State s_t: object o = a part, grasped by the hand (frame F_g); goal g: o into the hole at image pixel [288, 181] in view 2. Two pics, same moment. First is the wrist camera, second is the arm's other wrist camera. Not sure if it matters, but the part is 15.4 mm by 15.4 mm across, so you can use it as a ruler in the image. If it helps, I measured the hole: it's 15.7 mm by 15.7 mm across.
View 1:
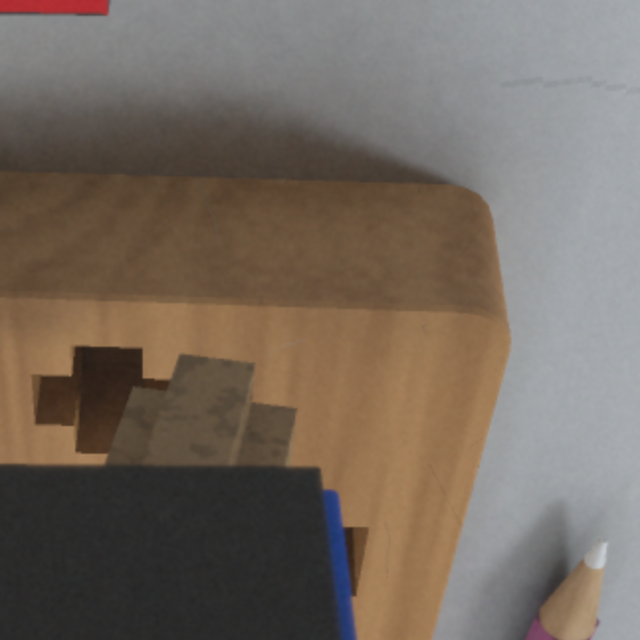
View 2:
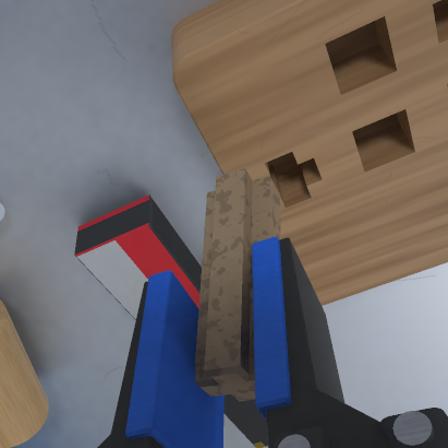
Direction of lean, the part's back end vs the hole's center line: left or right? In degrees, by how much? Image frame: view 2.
Left, 10 degrees
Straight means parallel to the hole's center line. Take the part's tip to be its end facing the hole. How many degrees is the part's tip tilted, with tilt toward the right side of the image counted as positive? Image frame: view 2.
10°
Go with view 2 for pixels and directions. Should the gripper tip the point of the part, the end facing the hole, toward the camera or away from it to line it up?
Away from it
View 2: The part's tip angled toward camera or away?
toward
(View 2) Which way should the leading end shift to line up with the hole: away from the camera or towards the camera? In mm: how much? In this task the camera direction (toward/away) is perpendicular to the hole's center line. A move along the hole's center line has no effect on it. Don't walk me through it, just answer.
Away, 9.1 mm
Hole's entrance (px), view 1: [107, 402]
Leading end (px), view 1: [213, 423]
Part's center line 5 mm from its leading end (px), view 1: [205, 453]
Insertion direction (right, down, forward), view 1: [0.05, -0.79, 0.61]
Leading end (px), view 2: [243, 191]
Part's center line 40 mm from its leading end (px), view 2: [239, 348]
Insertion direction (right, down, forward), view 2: [-0.09, -0.73, 0.68]
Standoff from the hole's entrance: 11.6 mm
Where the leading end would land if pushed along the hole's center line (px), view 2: [238, 162]
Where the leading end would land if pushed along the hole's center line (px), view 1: [216, 339]
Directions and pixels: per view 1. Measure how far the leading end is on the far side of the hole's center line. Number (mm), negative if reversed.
-9.6
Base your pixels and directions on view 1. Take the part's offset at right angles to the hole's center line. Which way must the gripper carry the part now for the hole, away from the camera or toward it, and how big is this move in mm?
Away from the camera, 9.6 mm.
